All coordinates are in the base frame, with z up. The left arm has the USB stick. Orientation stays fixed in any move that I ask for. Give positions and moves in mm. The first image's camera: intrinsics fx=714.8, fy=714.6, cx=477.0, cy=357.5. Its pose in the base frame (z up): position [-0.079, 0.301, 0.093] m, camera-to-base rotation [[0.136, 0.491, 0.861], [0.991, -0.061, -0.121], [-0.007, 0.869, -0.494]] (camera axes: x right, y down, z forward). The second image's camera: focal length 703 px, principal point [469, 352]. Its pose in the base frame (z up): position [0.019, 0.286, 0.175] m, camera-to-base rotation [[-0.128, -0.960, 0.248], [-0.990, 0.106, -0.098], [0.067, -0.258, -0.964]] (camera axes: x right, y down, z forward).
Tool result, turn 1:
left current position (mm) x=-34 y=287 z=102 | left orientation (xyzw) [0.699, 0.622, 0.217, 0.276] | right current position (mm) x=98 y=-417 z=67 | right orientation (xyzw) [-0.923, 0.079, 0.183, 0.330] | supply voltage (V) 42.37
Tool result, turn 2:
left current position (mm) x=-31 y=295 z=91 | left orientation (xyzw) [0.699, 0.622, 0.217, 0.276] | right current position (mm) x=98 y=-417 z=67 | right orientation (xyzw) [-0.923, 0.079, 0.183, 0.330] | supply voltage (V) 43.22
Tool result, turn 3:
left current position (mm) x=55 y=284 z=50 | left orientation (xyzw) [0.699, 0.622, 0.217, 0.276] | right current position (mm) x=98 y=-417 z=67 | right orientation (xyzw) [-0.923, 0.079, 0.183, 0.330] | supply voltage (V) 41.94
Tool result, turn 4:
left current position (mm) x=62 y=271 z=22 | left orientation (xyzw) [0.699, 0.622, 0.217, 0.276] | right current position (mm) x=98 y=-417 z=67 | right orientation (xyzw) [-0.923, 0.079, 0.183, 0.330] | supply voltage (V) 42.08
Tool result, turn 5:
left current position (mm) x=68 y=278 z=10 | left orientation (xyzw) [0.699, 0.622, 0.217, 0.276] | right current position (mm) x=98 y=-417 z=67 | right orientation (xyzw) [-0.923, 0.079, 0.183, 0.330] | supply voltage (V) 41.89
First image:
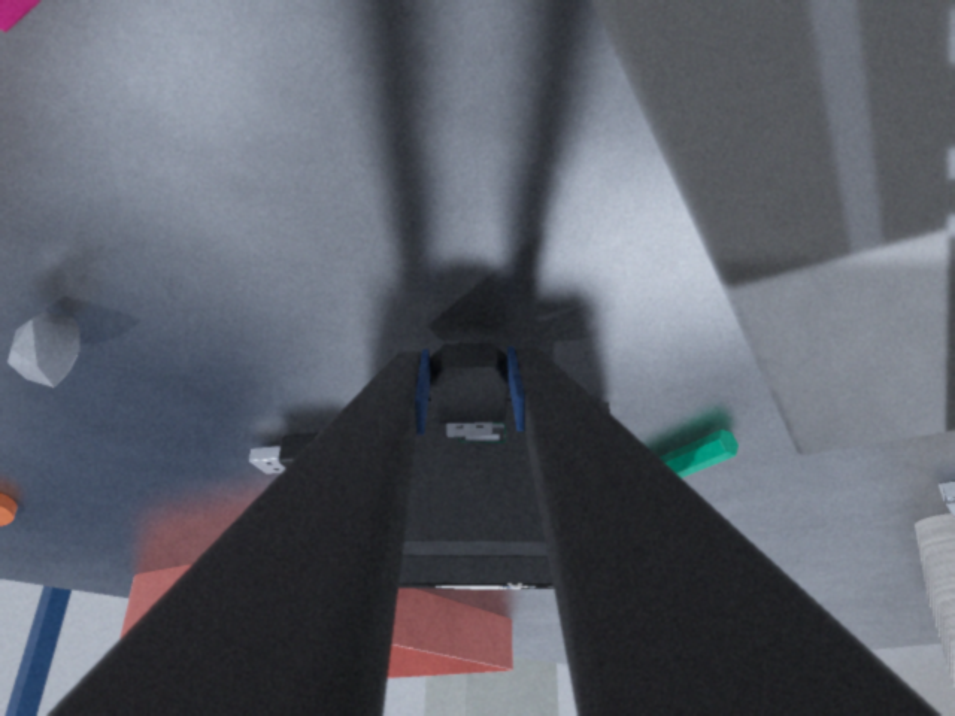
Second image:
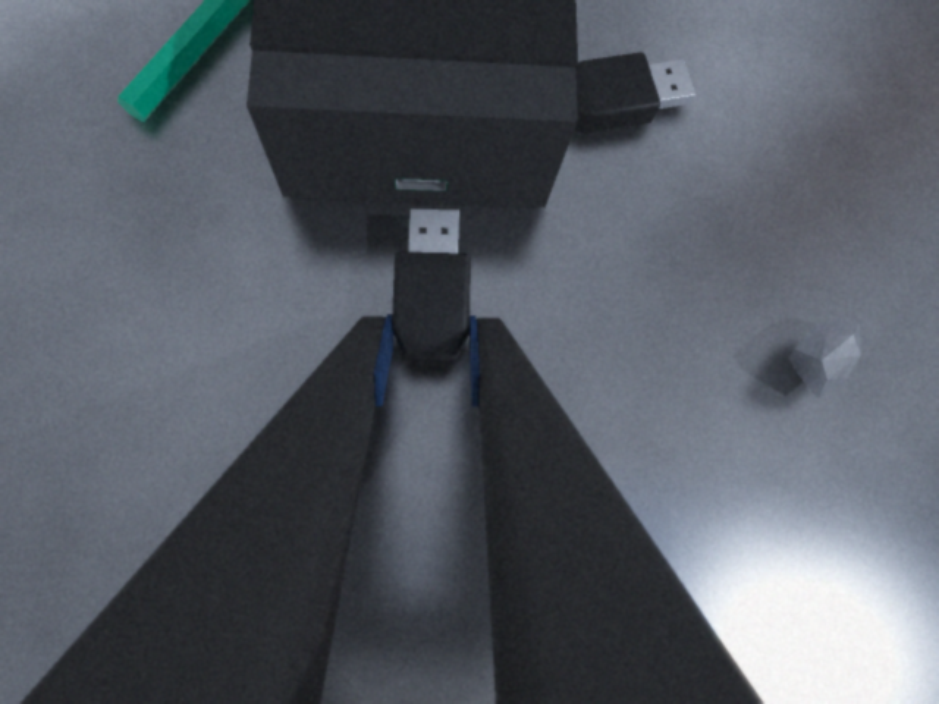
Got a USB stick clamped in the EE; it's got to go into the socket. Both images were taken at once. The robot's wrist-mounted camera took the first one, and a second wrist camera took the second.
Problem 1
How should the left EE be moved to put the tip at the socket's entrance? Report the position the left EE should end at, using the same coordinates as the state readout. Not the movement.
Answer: x=77 y=280 z=7

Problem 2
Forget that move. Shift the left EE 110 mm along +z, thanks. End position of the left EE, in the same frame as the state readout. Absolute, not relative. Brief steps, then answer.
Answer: Now at x=68 y=278 z=10
Move by x=0 y=0 z=110
x: 68 + 0 = 68
y: 278 + 0 = 278
z: 10 + 110 = 120
Answer: x=68 y=278 z=120

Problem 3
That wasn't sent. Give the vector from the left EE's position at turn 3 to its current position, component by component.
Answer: x=13 y=-6 z=-40

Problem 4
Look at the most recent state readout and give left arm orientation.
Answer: [0.699, 0.622, 0.217, 0.276]

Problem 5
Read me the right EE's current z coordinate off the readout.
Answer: 67
